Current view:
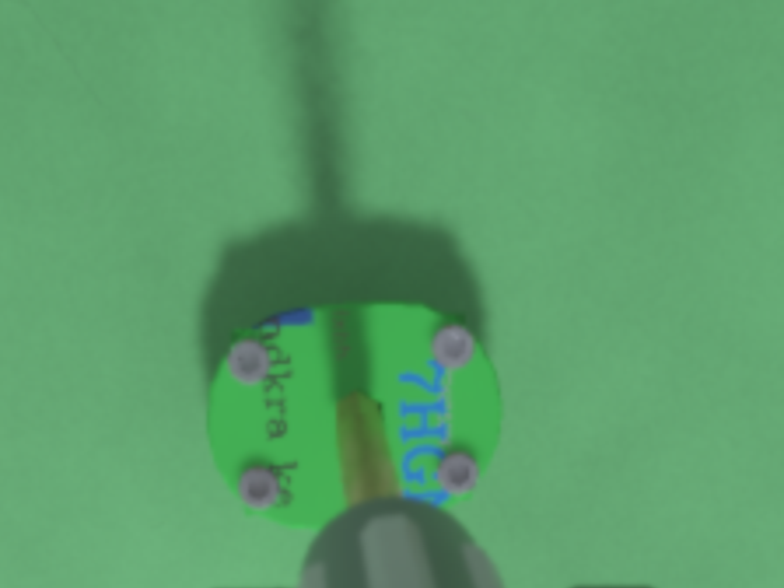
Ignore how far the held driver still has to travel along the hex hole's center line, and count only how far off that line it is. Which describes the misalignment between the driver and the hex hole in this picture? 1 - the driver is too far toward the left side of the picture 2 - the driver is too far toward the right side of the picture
1
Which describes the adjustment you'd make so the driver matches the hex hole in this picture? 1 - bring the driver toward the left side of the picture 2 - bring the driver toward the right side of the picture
2
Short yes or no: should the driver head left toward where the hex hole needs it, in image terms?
No
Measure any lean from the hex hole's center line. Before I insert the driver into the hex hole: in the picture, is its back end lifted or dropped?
Dropped
